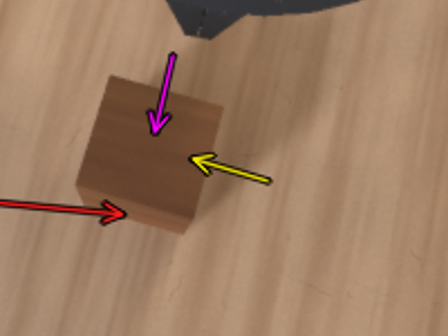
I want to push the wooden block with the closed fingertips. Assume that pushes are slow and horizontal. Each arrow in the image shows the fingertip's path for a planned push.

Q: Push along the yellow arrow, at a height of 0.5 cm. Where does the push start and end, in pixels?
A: From [268, 181] to [193, 159]

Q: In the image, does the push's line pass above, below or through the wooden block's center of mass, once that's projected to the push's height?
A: Above it

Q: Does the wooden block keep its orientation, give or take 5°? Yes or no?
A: No
